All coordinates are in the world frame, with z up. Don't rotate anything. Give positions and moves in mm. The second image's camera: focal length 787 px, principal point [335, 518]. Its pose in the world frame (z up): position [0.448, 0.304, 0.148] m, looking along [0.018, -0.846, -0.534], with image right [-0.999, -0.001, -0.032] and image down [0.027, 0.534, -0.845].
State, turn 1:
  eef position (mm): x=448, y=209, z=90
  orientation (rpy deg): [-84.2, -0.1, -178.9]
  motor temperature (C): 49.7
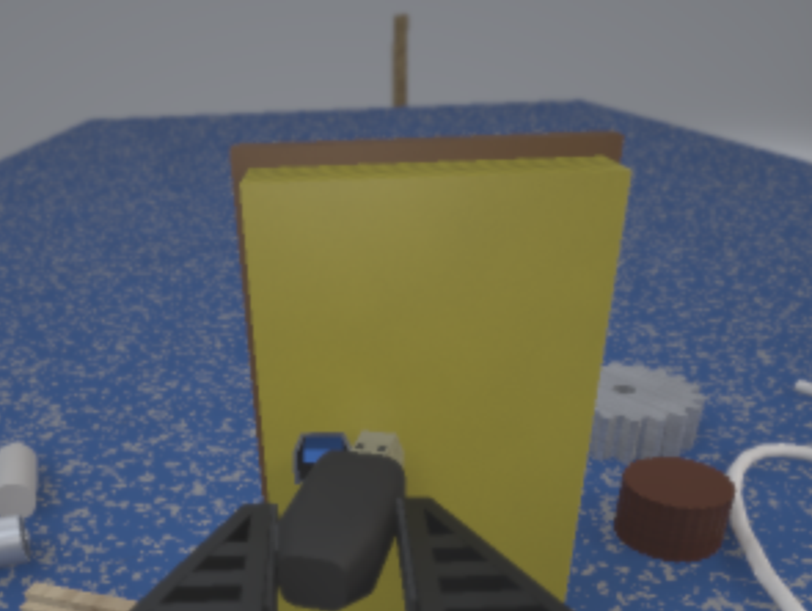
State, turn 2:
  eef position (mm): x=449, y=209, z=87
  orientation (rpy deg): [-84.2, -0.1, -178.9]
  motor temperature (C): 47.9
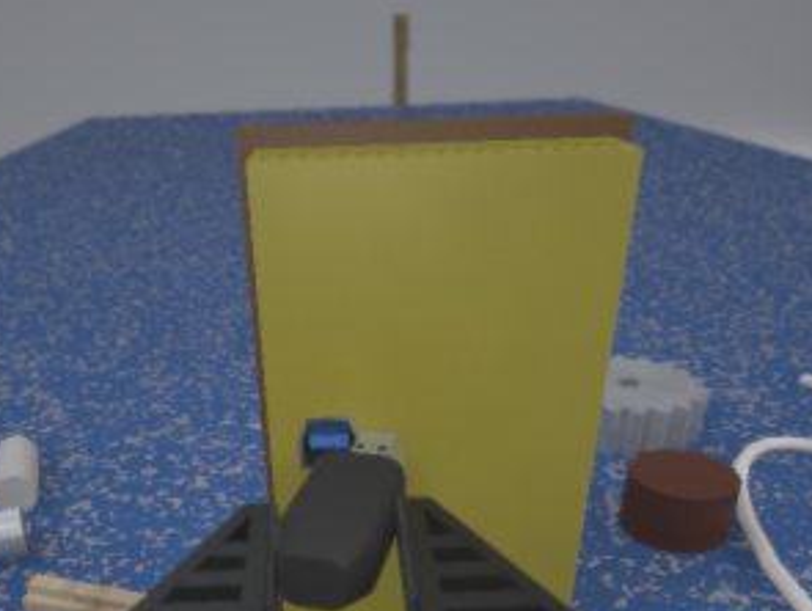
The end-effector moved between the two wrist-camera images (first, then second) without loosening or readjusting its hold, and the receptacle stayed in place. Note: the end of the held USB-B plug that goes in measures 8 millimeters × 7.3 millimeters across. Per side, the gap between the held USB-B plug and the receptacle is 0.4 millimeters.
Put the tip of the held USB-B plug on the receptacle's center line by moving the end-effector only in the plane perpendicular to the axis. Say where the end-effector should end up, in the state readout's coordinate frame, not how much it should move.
x=457, y=209, z=88
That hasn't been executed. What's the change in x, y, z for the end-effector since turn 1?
x=1, y=0, z=-3
